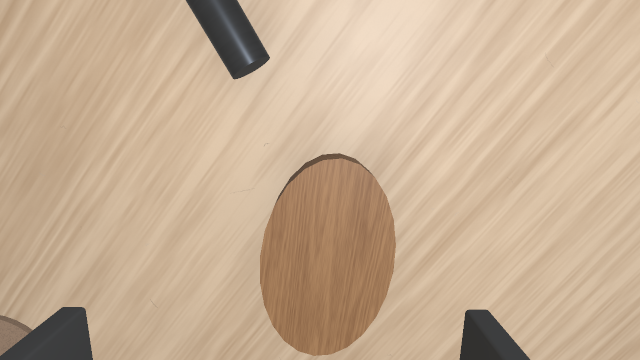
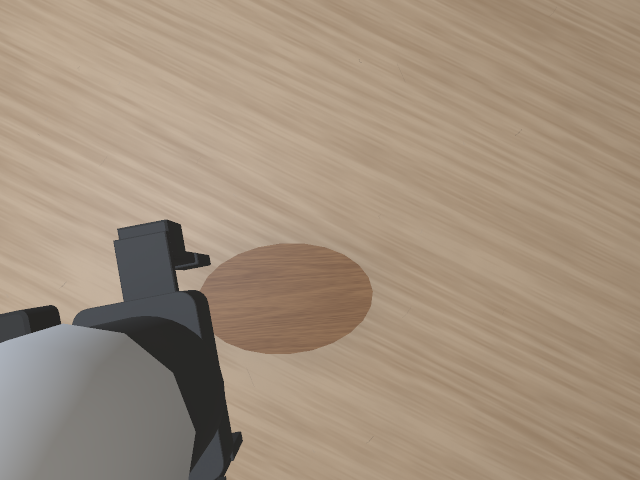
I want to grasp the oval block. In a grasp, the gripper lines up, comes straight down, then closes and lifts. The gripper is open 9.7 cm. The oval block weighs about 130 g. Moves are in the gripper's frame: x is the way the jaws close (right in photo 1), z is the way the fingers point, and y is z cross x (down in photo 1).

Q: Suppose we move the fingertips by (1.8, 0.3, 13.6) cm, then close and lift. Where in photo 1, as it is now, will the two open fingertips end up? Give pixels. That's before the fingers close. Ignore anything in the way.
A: (255, 202) and (401, 204)

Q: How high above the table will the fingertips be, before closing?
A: 0.9 cm

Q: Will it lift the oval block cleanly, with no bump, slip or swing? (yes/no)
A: yes
